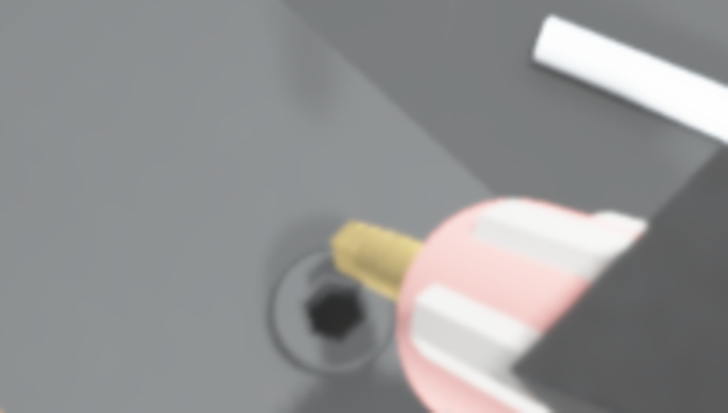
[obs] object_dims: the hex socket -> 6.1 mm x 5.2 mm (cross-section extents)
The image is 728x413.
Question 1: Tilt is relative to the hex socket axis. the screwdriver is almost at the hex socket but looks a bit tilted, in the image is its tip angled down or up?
its tip is angled up.
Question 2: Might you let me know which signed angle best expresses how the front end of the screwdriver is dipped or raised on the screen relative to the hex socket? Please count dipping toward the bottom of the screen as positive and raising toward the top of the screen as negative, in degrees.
-19°
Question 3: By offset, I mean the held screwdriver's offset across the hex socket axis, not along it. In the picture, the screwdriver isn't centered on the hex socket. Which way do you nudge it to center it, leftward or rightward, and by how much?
Leftward, 3.0 mm
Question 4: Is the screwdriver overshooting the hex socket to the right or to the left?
right
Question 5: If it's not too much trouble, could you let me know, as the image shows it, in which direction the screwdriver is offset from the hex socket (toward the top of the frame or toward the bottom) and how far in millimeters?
Toward the top of the frame, 3.5 mm
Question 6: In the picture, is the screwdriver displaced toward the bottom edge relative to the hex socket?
No
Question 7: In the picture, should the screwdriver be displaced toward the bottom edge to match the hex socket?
Yes
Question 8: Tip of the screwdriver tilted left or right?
Left
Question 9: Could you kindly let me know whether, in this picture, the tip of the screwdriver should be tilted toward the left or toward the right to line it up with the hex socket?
The tip should be tilted toward the right.
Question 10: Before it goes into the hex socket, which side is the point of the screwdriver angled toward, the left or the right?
It's angled toward the left.
